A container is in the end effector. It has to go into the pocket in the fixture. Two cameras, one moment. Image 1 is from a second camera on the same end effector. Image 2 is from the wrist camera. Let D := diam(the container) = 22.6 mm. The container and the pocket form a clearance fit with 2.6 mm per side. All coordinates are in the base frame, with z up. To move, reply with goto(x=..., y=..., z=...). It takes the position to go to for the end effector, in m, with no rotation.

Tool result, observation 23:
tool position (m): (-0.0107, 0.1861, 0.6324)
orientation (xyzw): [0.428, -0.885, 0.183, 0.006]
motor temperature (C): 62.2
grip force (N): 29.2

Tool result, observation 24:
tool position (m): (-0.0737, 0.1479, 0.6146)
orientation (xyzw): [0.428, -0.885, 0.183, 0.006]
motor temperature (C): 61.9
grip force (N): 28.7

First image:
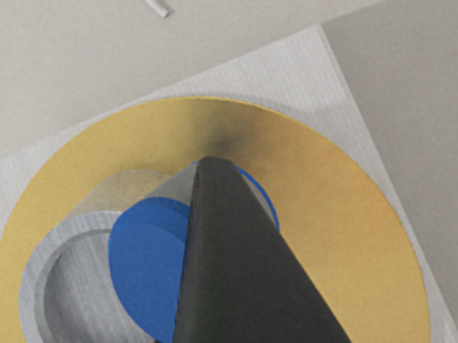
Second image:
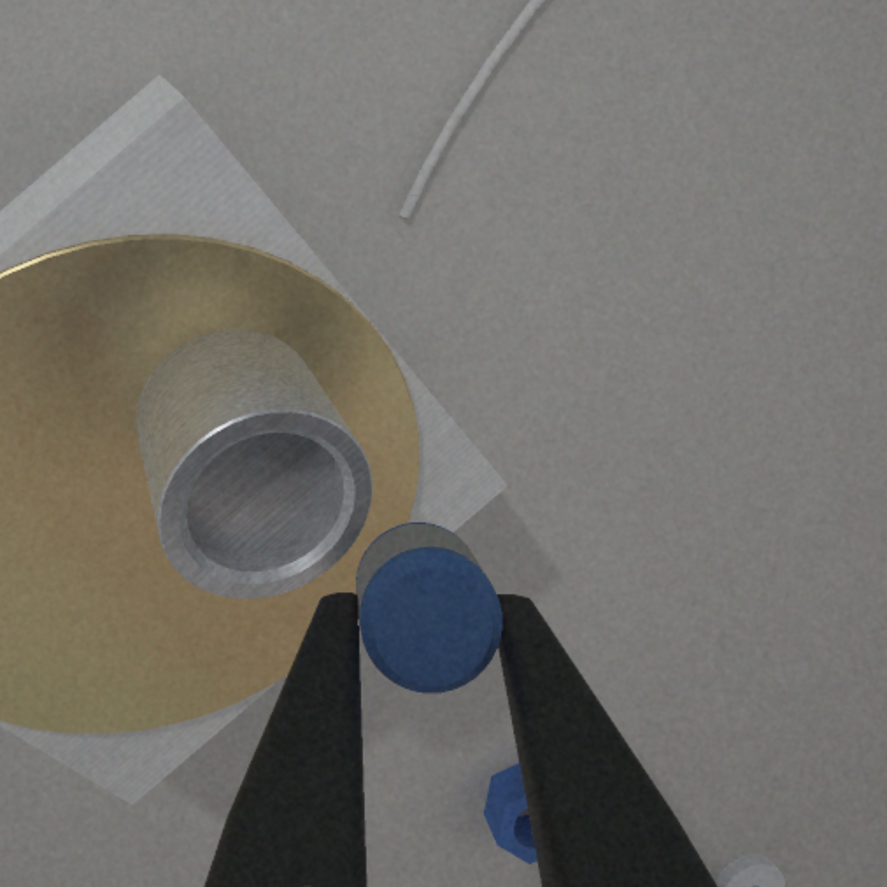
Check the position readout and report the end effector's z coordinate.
0.6146
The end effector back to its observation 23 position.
goto(x=-0.0107, y=0.1861, z=0.6324)
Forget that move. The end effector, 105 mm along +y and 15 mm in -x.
goto(x=-0.0887, y=0.2529, z=0.6146)
